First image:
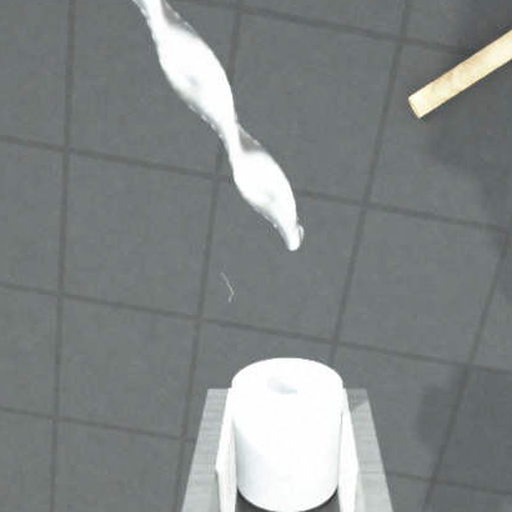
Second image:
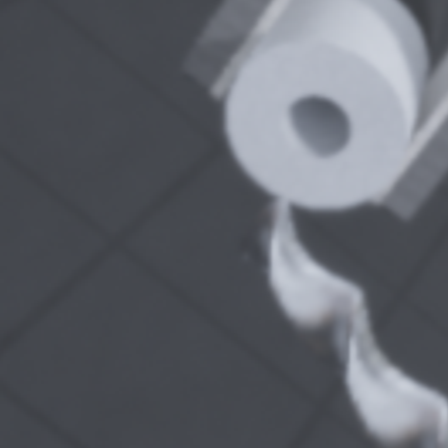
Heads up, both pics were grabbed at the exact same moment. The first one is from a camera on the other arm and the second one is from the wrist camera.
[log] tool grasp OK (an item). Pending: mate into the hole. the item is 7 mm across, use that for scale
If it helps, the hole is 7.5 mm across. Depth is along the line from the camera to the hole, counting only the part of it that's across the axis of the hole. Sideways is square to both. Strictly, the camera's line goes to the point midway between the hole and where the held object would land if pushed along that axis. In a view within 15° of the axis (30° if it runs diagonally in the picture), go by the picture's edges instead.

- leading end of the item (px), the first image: (294, 237)
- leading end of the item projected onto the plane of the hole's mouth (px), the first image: (294, 384)
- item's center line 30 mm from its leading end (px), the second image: (396, 403)
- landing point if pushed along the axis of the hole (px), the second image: (310, 117)

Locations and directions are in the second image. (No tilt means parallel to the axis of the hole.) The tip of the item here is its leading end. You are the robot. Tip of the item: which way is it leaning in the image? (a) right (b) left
b
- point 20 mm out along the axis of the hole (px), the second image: (285, 206)

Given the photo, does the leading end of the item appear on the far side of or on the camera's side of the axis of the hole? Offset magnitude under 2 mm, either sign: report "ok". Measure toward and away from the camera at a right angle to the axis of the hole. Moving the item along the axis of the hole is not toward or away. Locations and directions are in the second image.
ok
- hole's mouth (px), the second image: (317, 126)
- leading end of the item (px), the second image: (264, 227)
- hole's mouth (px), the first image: (287, 383)
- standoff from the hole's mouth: 26.9 mm
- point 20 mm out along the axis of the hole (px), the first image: (287, 277)
